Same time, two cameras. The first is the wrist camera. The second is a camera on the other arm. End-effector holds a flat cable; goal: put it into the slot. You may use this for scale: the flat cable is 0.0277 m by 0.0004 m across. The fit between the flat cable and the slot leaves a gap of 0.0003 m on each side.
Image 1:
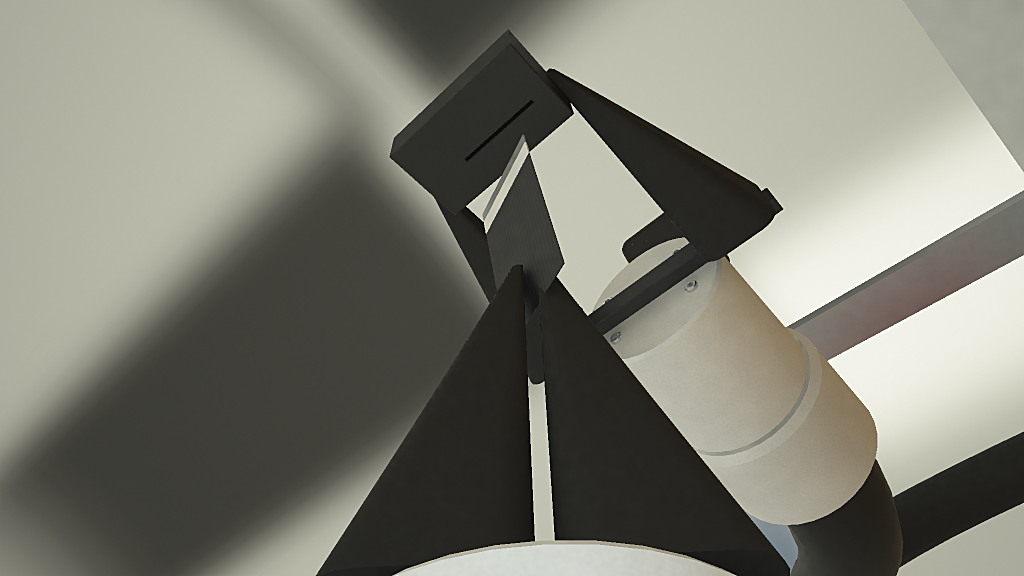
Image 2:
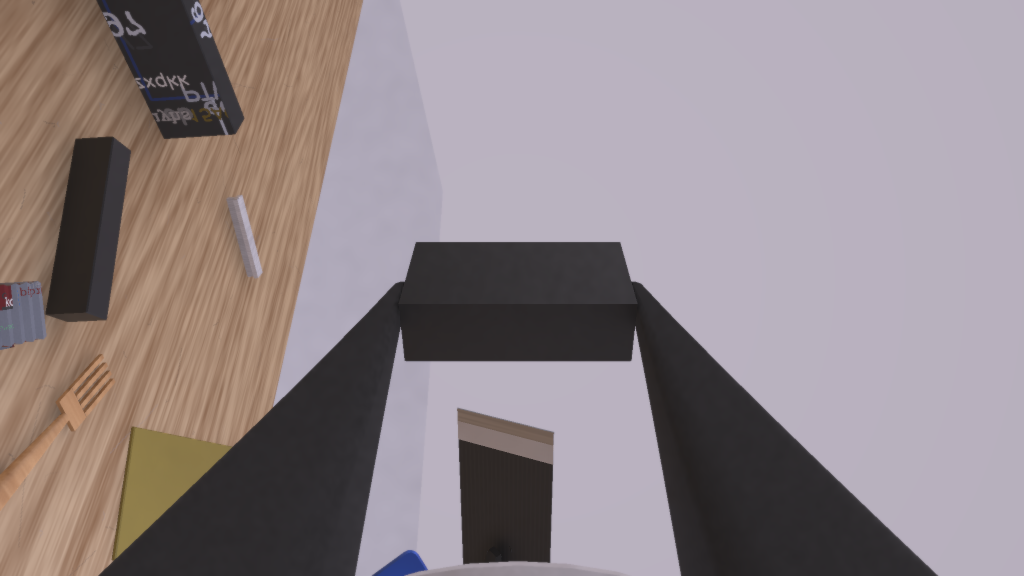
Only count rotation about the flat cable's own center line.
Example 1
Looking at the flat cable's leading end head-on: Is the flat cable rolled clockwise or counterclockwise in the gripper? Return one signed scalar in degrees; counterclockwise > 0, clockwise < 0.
28.6
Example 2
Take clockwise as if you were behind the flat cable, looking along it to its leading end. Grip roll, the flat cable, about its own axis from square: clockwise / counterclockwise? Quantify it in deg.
28.6° clockwise
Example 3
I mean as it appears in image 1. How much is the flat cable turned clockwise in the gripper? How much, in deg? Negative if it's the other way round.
28.6
